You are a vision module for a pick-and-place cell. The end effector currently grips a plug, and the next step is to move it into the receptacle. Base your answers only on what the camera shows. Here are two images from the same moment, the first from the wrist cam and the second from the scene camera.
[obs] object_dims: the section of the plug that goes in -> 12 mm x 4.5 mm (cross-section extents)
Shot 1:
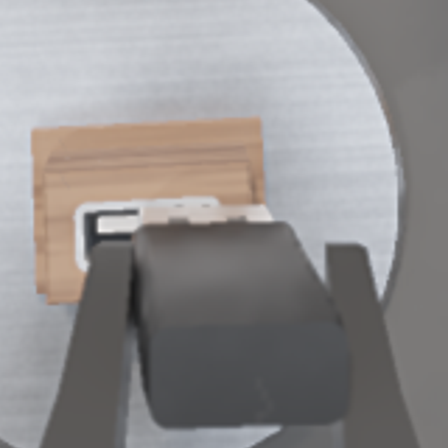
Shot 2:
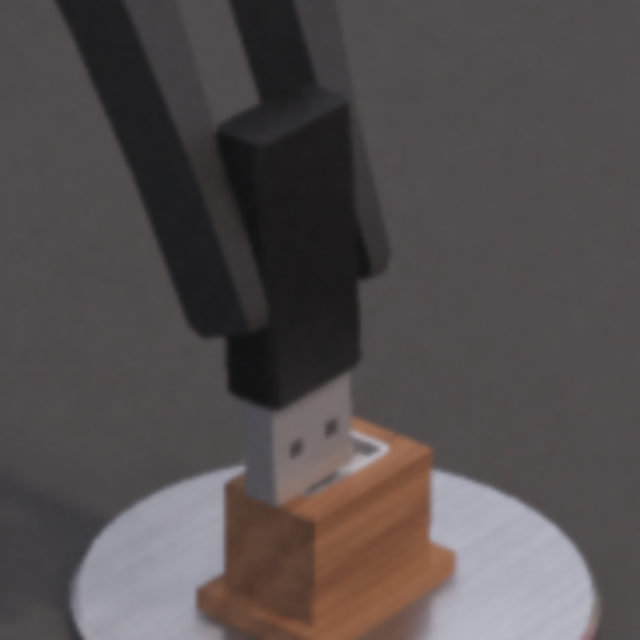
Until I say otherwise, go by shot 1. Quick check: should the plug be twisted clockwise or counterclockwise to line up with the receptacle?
counterclockwise

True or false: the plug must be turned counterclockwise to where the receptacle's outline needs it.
True

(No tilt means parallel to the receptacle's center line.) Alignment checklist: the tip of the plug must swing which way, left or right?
right

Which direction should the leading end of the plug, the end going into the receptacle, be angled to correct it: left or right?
right

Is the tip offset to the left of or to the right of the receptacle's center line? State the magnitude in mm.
Right, 5.0 mm

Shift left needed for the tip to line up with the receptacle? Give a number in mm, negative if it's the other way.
5.0

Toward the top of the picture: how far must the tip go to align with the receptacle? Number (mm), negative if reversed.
-0.4
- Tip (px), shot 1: [202, 229]
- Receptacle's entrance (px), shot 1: [148, 234]
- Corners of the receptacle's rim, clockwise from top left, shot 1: [82, 211], [213, 204], [215, 256], [84, 263]
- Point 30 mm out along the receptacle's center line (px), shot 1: [146, 319]
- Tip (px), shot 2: [299, 478]
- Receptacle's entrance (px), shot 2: [328, 463]
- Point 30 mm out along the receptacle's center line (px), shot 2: [332, 206]
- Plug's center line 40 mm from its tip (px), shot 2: [283, 133]
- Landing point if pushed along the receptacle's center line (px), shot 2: [299, 482]
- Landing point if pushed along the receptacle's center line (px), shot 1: [202, 228]

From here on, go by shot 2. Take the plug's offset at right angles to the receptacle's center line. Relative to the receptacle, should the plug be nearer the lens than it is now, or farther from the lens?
Farther

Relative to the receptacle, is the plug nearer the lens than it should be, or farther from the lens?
Nearer
